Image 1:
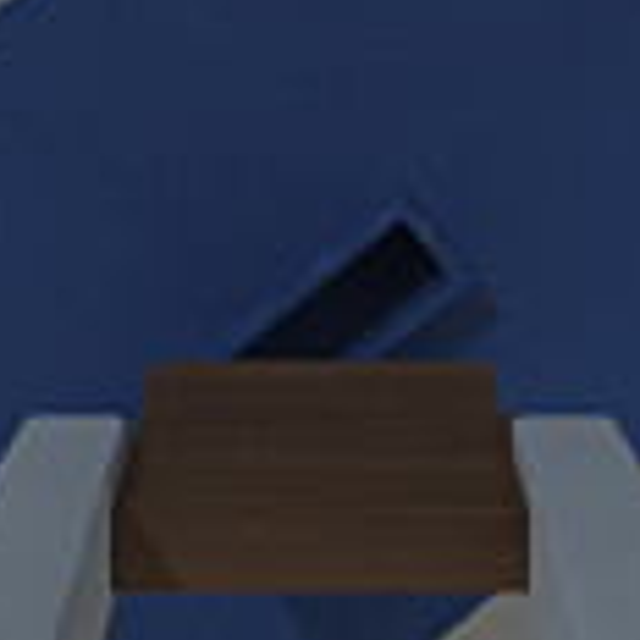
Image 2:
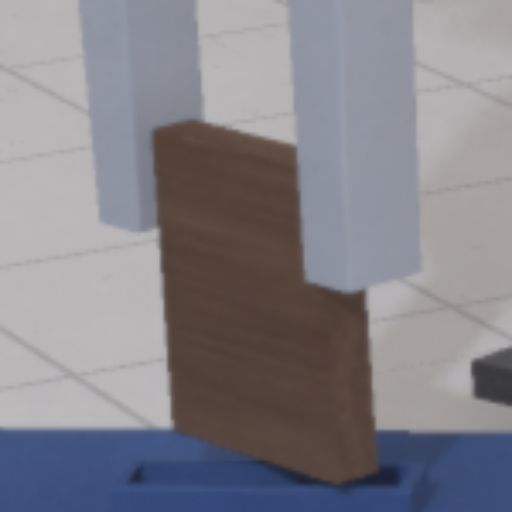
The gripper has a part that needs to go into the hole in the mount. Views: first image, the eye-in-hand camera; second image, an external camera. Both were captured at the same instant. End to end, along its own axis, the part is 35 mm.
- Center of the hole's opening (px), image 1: (293, 359)
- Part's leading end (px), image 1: (320, 394)
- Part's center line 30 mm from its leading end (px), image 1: (320, 522)
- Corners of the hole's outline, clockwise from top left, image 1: (133, 439), (402, 217), (453, 279), (185, 501)
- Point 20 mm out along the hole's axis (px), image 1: (289, 434)
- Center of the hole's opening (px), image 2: (268, 474)
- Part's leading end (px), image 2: (273, 452)
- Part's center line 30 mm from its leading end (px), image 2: (256, 192)
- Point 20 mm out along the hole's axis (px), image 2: (257, 301)
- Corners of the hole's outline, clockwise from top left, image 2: (140, 463), (411, 466), (399, 486), (126, 483)
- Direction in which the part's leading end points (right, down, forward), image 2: [0.07, 0.99, 0.15]
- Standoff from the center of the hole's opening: 1.4 mm
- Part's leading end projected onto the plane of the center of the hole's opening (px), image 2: (274, 464)
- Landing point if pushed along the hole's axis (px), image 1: (320, 389)
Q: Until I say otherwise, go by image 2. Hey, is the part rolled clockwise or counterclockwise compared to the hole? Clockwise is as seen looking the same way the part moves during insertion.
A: Clockwise
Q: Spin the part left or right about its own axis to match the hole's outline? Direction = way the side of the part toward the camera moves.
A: Right
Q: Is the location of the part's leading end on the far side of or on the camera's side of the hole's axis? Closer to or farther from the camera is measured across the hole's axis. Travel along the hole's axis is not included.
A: Far side
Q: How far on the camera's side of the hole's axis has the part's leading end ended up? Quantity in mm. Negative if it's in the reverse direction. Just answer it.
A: -3.5
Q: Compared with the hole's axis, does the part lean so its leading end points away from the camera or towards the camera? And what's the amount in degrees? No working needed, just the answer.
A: 0°
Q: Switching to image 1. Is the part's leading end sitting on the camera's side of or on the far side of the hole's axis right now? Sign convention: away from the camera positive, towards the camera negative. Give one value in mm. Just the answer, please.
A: 2.6
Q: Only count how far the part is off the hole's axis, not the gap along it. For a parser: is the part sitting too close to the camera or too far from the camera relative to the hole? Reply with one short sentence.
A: It is too far from the camera.
